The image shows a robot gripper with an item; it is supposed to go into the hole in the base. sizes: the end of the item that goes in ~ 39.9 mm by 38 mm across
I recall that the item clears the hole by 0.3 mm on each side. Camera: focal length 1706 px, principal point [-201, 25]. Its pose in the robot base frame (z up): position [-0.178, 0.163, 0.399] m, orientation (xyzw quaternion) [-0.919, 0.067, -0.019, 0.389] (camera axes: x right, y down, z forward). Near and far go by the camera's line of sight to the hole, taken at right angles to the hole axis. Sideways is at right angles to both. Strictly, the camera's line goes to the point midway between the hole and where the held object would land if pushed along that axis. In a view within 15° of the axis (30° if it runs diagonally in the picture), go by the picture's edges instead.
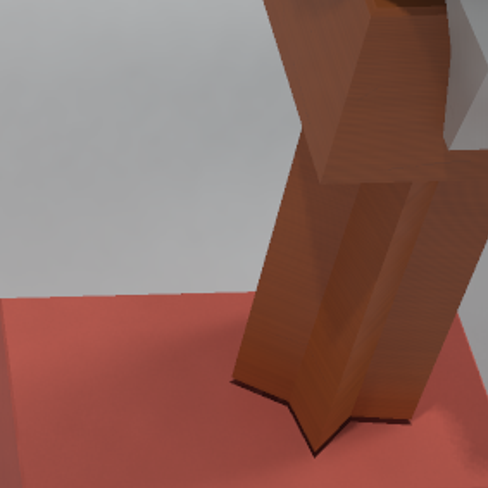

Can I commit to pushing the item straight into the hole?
Yes. It's lined up and straight, so guide it straight in.

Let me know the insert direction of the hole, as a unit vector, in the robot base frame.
[0.00, 0.00, -1.00]

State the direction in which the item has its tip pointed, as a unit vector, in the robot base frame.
[0.00, 0.00, -1.00]
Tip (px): [322, 375]
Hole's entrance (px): [322, 379]
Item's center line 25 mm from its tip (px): [345, 309]
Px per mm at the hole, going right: 4.6
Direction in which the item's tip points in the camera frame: [0.02, 0.72, 0.70]
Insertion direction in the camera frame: [0.02, 0.72, 0.70]
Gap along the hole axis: 1.7 mm
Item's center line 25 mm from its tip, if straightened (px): [345, 309]
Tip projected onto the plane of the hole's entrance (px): [321, 379]
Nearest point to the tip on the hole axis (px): [323, 375]
